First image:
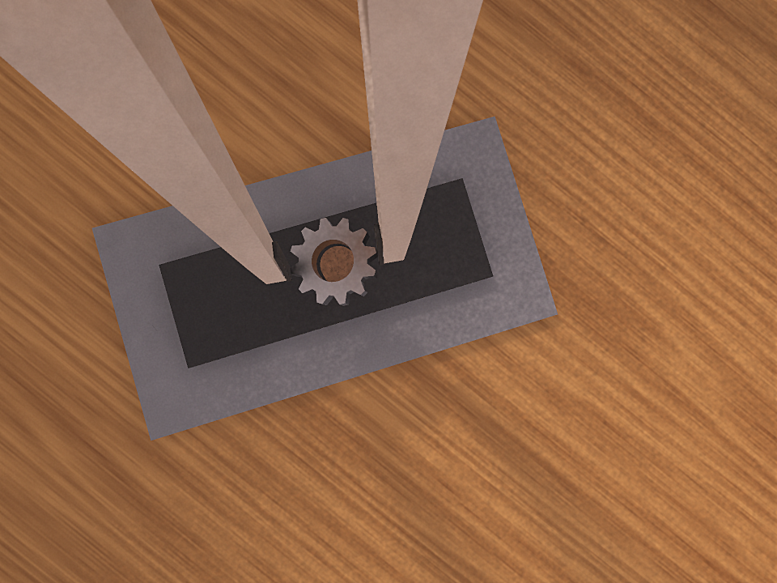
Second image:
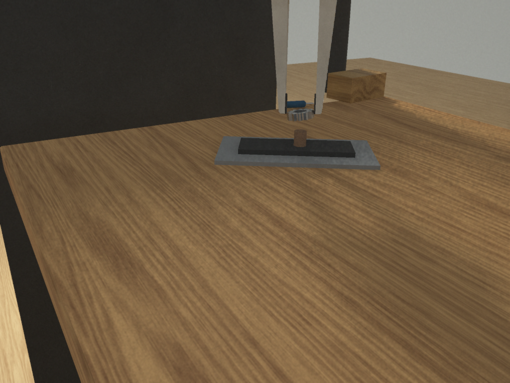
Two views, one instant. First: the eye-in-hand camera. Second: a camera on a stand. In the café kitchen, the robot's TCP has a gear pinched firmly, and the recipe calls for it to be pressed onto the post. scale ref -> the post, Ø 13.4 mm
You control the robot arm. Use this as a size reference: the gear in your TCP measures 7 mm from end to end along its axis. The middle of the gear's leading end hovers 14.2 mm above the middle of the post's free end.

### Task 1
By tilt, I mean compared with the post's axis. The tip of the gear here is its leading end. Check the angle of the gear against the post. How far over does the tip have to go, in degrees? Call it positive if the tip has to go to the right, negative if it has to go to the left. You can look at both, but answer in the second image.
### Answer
-8°
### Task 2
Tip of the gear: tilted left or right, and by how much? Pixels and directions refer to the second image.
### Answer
Right by 8°
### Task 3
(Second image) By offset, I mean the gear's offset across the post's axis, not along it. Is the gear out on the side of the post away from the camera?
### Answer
No
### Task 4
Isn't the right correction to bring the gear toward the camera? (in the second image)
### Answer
No
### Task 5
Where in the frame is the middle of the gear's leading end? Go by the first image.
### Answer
(336, 263)
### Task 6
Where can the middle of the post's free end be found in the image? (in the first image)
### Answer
(338, 264)
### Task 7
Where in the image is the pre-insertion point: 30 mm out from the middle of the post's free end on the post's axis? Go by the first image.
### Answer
(336, 252)
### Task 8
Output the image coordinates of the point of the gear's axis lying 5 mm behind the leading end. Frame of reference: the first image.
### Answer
(334, 261)
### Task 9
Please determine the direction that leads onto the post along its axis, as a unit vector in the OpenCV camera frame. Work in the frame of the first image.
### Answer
[-0.06, 0.07, 1.00]
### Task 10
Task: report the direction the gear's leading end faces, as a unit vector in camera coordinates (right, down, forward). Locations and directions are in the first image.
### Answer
[0.09, 0.09, 0.99]
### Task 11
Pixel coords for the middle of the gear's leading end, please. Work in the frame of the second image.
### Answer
(300, 118)
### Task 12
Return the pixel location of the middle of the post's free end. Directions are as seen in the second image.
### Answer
(300, 131)
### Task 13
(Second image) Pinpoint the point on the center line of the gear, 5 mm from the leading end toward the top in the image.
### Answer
(300, 113)
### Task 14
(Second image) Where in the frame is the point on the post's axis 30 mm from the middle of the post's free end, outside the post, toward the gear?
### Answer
(302, 103)
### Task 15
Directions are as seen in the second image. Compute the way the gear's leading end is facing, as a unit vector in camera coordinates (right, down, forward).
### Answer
[0.12, 0.94, 0.33]
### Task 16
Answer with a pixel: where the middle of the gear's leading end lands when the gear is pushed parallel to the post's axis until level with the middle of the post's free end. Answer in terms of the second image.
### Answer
(300, 131)
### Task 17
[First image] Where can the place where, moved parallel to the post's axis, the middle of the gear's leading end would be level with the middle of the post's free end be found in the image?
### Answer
(338, 268)
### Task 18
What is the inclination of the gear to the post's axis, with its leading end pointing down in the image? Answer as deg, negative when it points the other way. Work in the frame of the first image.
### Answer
1
